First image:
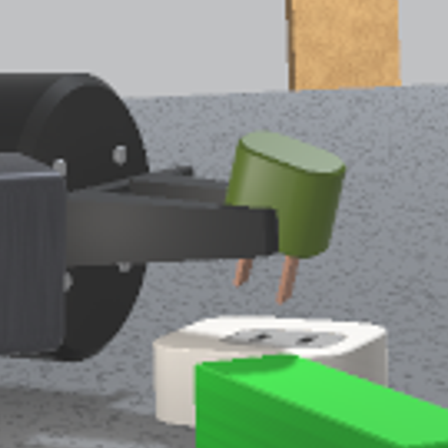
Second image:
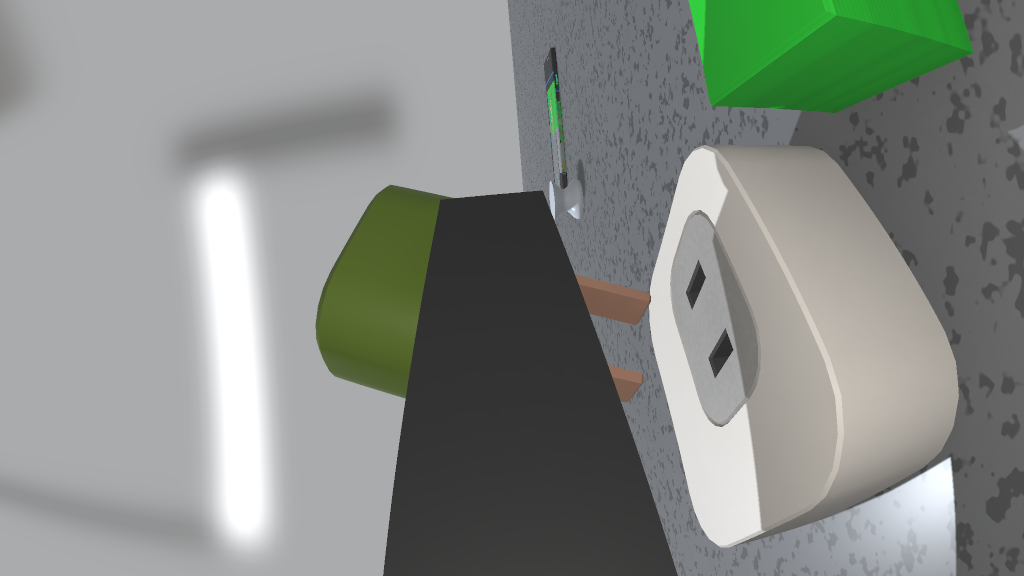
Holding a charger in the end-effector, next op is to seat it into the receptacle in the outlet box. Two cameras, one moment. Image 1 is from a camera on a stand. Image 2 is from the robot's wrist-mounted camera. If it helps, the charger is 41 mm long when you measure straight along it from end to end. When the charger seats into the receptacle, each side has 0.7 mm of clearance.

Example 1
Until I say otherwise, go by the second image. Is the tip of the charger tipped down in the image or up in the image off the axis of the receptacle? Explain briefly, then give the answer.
Tip at (641, 347)
30 mm back along its center line: (429, 295)
If it were straight, that would be at (421, 369)
The difference has a component of 73.8 px up in the image
At about 7.34 px/mm, that's 73.8 / 7.34 = 10.1 mm
Its tail end leans asin(10.1 / 30) = 20° that way, so its tip points down in the image
Answer: Down
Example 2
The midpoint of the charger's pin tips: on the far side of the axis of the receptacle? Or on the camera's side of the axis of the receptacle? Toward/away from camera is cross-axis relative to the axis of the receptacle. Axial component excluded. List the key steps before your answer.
The second image: tip at (641, 347), receptacle at (707, 318)
The first image: tip at (261, 292), receptacle at (283, 338)
Let g be the gap along the axis, d the offset away from the second image's camera, and s the offset downward in the second image
s ≈ 3.1 mm
In the second image it looks 9.5 mm out along the axis: 0.91 g + 0.4 d - 0.01 s = 9.5
In the first image it looks -5.2 mm across the axis (right is positive): 0.8 d - 0.59 s = -5.2
Solving: g = 12.3 mm, d = -4.2 mm
Answer: Camera's side
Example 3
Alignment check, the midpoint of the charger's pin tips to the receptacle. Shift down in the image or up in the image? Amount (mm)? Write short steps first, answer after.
Tip at (641, 347), receptacle at (707, 318)
Gap along the axis ≈ 12.3 mm
Pushed straight in, it lands at (721, 337)
Its miss has a component of 20.7 px down in the image
Scale that way ≈ 6.78 px/mm
Offset = 20.7 / 6.78 = 3.1 mm
Answer: Up, 3.1 mm
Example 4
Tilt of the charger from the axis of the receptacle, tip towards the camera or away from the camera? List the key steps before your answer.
If it were straight, the charger would be seen about 74° from end-on
It's seen about 77° from end-on
Its tail end leans 77 - 74 = 3° away from the camera, so its tip points towards the camera
Answer: Towards
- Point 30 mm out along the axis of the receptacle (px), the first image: (279, 224)
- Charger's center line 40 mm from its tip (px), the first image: (292, 153)
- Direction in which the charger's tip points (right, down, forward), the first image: [-0.17, 0.95, 0.25]
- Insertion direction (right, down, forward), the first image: [0.04, 1.00, -0.02]
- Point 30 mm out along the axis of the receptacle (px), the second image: (510, 339)
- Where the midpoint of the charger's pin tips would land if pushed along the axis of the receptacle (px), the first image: (263, 338)
